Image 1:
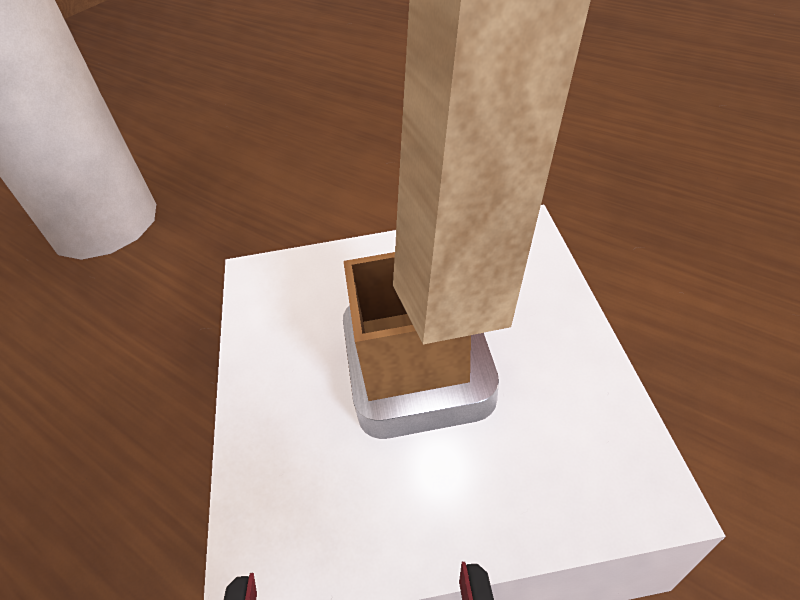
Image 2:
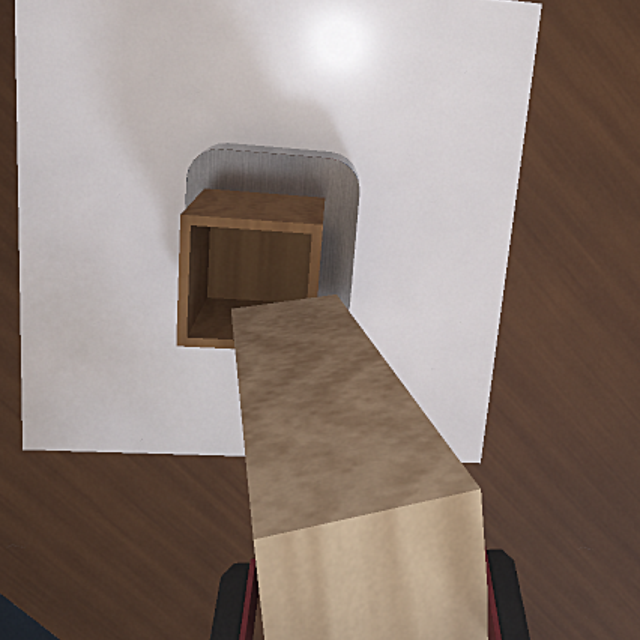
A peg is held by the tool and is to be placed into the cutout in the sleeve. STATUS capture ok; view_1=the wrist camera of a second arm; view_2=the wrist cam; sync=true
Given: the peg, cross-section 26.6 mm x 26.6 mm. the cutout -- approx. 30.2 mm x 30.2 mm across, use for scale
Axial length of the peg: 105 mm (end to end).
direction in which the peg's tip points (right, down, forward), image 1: [-0.05, 0.77, 0.64]
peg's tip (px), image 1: (449, 305)
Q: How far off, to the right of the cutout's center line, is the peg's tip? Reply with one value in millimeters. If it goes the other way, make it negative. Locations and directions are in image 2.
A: +14.2
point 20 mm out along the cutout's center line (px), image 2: (238, 314)
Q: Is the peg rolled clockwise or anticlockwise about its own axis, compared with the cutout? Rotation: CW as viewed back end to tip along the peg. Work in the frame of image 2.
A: anticlockwise
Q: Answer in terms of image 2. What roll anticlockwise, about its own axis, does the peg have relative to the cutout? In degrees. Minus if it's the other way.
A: +9
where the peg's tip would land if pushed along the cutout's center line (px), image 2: (291, 342)
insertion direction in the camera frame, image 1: [0.08, 0.66, 0.74]
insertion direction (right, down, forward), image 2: [-0.11, -0.22, 0.97]
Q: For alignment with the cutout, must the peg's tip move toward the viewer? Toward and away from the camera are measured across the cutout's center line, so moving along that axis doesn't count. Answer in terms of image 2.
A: yes
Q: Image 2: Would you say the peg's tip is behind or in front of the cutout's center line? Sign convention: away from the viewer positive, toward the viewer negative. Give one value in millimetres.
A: +12.9
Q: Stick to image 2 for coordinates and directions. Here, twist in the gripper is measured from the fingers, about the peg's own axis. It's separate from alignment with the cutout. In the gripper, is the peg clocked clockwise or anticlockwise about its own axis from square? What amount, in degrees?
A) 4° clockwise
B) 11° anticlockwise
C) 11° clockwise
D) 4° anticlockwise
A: D
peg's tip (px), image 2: (289, 351)
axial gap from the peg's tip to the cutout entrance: 5.7 mm
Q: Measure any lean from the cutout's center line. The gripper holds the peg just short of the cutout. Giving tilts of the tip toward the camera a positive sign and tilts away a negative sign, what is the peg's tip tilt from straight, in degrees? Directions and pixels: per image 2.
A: -9°
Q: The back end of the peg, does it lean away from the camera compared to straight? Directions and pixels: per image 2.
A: No
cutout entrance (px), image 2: (248, 286)
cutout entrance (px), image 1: (403, 289)
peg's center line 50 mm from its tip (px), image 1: (473, 144)
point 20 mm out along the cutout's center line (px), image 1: (398, 242)
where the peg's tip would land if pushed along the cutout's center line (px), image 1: (450, 318)
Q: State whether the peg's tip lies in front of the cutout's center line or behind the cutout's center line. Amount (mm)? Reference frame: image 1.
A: in front, 13.3 mm
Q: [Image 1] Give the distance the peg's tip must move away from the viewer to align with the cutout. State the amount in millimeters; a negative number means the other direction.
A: +13.3
